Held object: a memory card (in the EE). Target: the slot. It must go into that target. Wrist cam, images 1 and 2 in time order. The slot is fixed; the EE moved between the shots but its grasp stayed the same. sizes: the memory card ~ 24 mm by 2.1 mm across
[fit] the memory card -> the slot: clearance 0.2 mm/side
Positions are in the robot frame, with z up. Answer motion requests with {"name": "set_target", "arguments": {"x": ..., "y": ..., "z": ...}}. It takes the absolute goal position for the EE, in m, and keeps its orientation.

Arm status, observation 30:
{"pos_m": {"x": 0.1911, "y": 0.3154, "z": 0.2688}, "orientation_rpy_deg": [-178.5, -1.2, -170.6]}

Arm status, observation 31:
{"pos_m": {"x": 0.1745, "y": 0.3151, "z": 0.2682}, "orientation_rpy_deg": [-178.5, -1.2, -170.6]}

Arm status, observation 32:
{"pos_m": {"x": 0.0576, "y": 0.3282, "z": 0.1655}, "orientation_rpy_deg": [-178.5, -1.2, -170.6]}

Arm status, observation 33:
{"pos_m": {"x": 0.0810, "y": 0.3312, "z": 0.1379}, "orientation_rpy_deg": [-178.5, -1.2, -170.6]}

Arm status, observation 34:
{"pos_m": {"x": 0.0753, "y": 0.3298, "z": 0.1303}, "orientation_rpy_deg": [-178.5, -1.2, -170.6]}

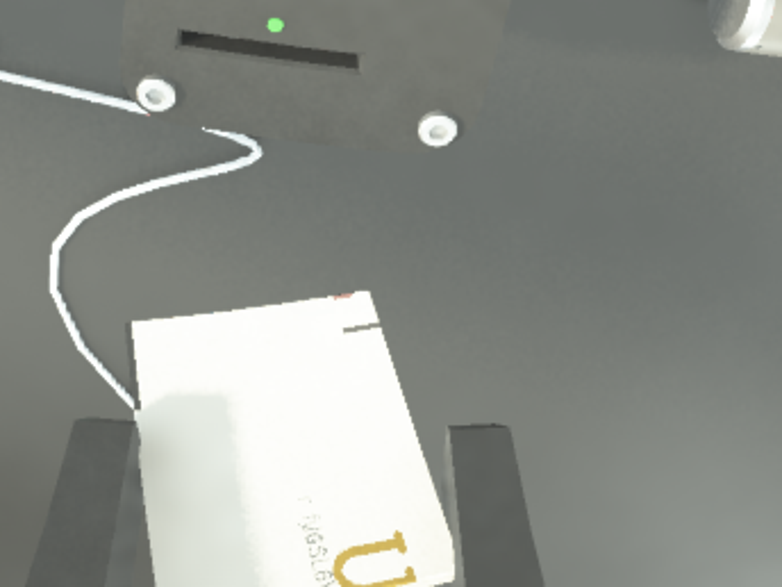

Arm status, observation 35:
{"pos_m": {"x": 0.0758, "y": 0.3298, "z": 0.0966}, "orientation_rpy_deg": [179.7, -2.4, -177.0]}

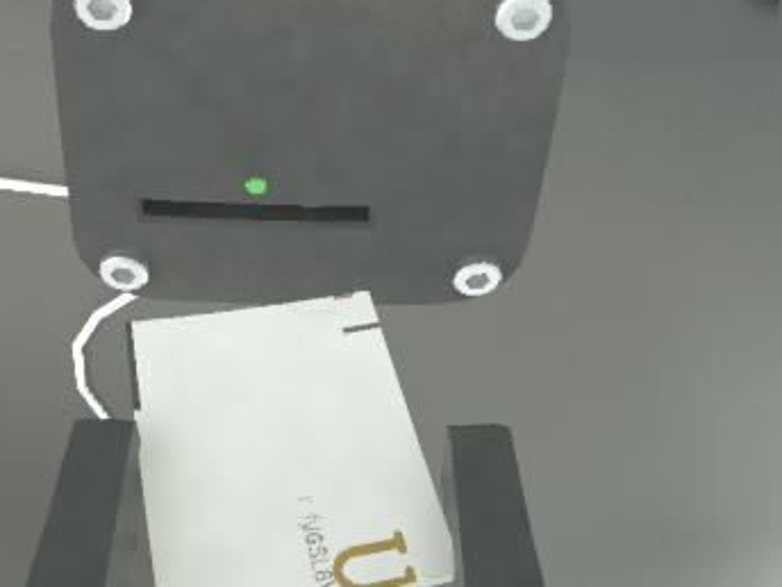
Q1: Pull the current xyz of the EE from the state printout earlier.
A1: {"x": 0.0758, "y": 0.3298, "z": 0.0966}
